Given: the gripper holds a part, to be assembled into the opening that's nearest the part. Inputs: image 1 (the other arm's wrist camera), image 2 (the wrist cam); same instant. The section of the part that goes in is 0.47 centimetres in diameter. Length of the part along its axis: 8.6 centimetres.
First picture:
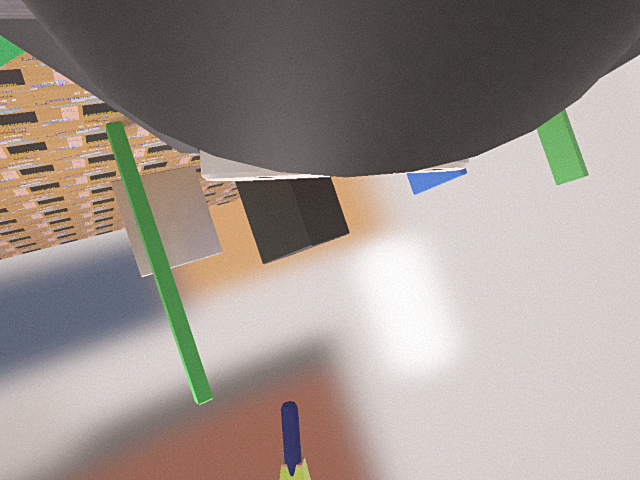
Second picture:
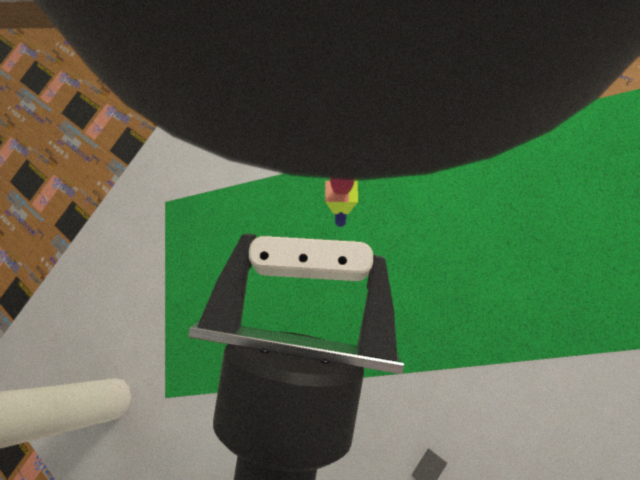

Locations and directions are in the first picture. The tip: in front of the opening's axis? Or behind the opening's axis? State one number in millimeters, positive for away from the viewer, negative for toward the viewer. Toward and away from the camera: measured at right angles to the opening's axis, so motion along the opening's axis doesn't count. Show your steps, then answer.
The first picture: tip at [289, 403], opening at [264, 177]
The second picture: tip at [340, 222], opening at [342, 260]
Let g be the gap along the axis, d the offset away from the first picture's camera, and s the offset to the right in the first picture
s ≈ 3.5 mm
In the first picture it looks 60.3 mm out along the axis: 1.0 g + 0.06 d = 60.3
In the second picture it looks 15.3 mm out along the axis: 0.29 g + 0.95 d + 0.08 s = 15.3
Solving: g = 60.5 mm, d = -2.6 mm
Answer: -2.6
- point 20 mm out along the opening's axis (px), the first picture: [268, 253]
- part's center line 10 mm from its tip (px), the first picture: [291, 440]
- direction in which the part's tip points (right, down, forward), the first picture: [-0.07, -1.00, -0.04]
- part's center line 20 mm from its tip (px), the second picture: [341, 204]
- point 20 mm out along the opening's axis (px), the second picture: [344, 249]
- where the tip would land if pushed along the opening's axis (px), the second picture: [335, 263]
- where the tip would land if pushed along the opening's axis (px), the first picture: [278, 176]
